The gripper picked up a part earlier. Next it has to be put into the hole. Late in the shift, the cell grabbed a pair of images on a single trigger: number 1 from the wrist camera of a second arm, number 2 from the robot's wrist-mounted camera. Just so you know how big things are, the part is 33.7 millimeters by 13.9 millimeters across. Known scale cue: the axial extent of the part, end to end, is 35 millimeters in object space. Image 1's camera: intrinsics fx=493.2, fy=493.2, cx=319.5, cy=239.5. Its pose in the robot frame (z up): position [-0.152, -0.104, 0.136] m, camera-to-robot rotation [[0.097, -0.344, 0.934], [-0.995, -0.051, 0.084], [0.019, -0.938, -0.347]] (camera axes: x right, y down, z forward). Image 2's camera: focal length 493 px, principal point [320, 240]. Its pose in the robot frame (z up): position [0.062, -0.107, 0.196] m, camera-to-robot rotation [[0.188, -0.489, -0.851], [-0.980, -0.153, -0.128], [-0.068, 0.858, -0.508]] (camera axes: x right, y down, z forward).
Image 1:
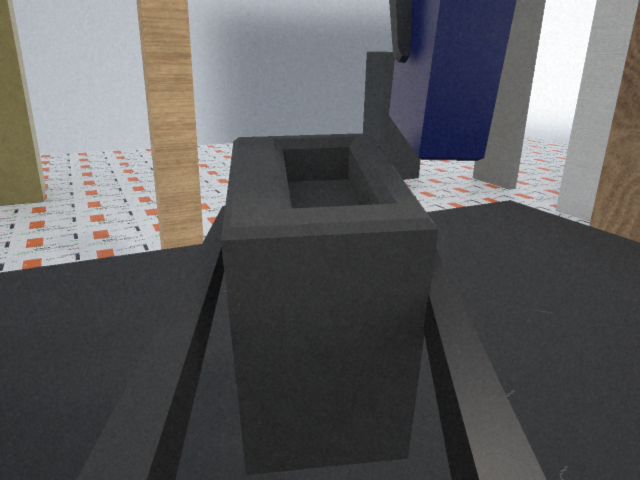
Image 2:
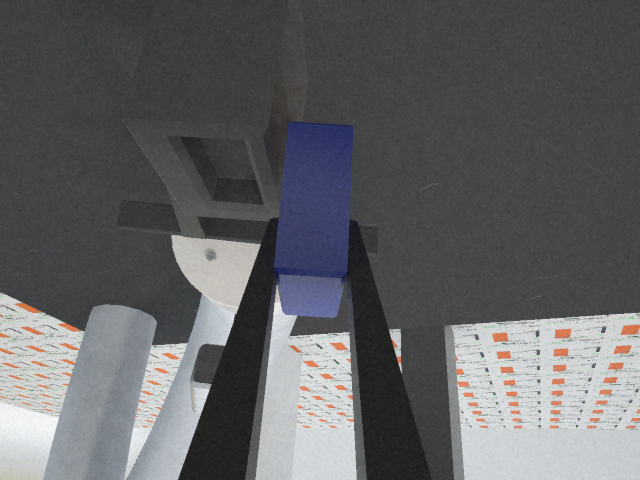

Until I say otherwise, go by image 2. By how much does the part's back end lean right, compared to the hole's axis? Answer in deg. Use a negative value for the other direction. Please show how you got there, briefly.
Leading end at [319, 162]
30 mm back along its center line: [311, 278]
If it were straight, that would be at [306, 278]
The difference has a component of 4.8 px right
At about 4.47 px/mm, that's 4.8 / 4.47 = 1.1 mm
Its back end leans asin(1.1 / 30) = 2° that way, so its leading end points left
=> 2
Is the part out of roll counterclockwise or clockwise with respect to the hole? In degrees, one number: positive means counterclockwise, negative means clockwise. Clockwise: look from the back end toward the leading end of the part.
-3
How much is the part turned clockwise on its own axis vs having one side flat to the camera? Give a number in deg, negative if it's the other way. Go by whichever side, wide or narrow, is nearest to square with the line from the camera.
-1
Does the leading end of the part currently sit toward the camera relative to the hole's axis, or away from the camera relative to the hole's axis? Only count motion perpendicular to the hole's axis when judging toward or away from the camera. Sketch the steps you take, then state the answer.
Image 2: leading end at [319, 162], hole at [225, 179]
Image 1: leading end at [430, 138], hole at [325, 166]
Let g be the gap along the axis, d the offset away from image 2's camera, and s the offset to the right in image 2
s ≈ 23.3 mm
In image 2 it looks -9.0 mm out along the axis: 0.89 g + 0.46 d - 0.04 s = -9.0
In image 1 it looks 6.7 mm out along the axis: 0.94 g - 0.34 d - 0.03 s = 6.7
Solving: g = 0.9 mm, d = -19.3 mm
=> toward
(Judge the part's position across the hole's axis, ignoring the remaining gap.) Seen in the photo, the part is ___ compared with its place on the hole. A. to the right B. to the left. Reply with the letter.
A
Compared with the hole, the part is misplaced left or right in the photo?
Right
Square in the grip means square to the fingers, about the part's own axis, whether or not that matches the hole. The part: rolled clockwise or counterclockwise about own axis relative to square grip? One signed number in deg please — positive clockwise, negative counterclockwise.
0
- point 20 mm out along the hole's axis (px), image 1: [326, 65]
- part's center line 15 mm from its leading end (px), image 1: [439, 72]
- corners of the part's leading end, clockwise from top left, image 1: [393, 120], [437, 121], [476, 161], [421, 160]
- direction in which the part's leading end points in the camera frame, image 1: [-0.04, 0.88, 0.47]
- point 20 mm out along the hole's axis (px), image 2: [212, 246]
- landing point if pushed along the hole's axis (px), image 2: [319, 159]
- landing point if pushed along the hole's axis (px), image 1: [429, 141]
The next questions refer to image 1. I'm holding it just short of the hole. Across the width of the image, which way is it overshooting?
To the right.
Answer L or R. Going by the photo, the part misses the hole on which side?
R
